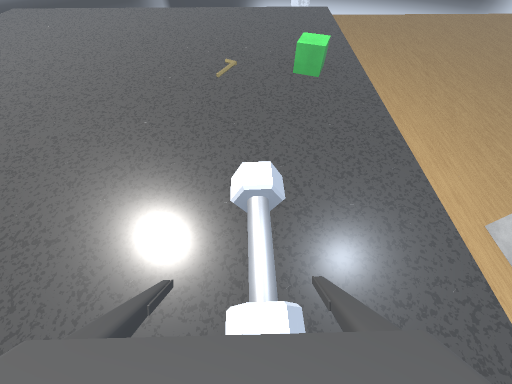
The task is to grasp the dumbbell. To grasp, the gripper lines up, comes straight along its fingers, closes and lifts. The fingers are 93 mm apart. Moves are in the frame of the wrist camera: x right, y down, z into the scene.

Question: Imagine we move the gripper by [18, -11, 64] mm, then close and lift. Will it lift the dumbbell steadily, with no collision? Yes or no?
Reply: Yes

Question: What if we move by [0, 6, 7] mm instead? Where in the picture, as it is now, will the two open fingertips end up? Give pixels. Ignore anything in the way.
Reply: [177, 287] and [309, 283]

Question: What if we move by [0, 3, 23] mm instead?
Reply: [185, 273] and [303, 270]

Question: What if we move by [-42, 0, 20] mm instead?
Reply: [130, 271] and [250, 268]

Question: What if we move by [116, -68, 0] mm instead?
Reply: [346, 182] and [484, 179]

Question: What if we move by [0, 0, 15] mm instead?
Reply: [182, 273] and [306, 270]

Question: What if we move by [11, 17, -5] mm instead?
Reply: [187, 312] and [331, 308]

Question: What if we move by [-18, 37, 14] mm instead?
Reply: [156, 324] and [282, 321]
